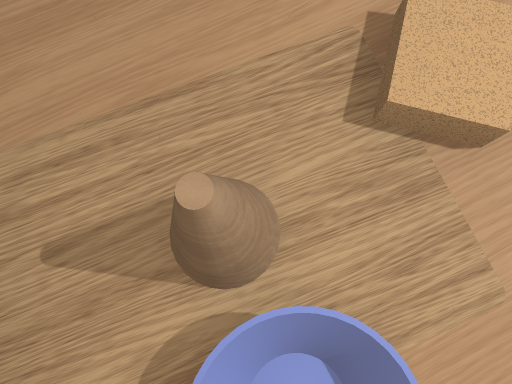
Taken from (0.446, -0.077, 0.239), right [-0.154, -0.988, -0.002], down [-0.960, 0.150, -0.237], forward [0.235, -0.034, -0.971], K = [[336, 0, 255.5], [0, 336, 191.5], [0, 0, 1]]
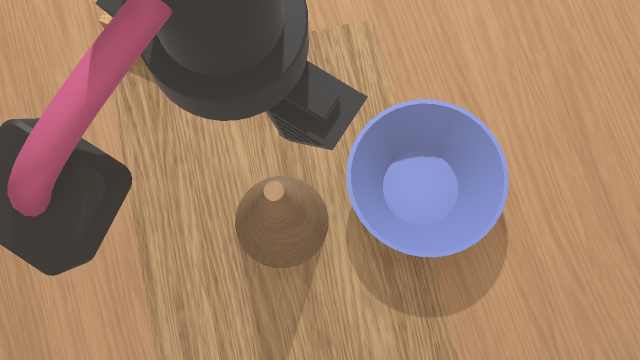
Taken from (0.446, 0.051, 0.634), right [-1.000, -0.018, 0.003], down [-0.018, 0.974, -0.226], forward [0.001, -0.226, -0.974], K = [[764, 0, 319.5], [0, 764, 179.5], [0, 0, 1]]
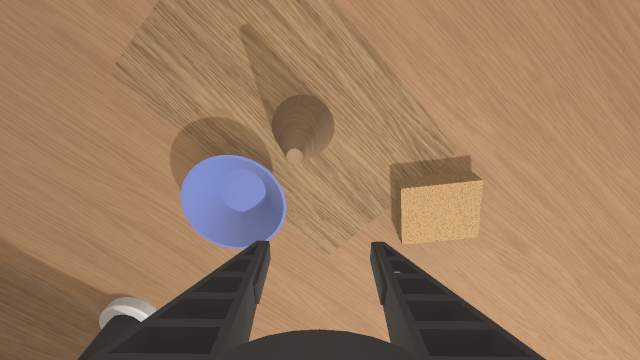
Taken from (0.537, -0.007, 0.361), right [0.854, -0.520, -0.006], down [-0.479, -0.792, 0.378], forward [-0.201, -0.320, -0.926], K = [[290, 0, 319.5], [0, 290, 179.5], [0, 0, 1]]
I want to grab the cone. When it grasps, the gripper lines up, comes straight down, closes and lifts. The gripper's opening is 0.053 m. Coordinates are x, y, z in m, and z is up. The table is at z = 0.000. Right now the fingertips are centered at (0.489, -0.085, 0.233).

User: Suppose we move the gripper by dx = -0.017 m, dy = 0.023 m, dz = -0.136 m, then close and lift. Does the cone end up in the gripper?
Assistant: Yes.

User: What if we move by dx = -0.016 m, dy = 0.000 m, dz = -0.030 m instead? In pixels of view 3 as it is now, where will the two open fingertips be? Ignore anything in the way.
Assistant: (257, 232) and (340, 232)

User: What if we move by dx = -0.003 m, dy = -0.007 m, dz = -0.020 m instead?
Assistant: (278, 240) and (366, 241)

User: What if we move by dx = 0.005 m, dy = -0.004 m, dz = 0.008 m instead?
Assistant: (281, 261) and (386, 262)

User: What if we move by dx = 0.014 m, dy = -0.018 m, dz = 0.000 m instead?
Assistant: (311, 262) and (409, 263)

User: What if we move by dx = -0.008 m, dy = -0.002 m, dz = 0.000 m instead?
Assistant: (260, 259) and (359, 260)

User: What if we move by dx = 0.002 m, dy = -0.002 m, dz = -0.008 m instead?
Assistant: (276, 242) and (371, 243)

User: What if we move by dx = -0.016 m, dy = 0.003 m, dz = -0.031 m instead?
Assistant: (254, 227) and (337, 228)

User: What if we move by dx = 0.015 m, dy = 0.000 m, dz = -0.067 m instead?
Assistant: (302, 185) and (374, 186)
